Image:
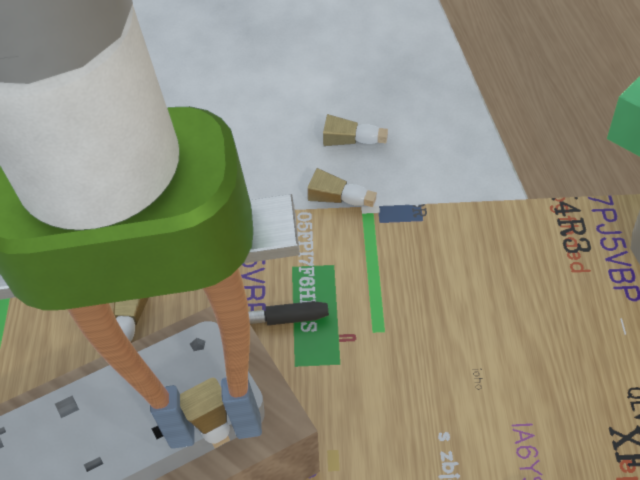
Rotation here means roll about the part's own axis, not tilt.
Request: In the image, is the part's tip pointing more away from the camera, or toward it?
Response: away
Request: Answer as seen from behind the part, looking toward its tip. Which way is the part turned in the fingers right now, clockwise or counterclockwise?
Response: counterclockwise
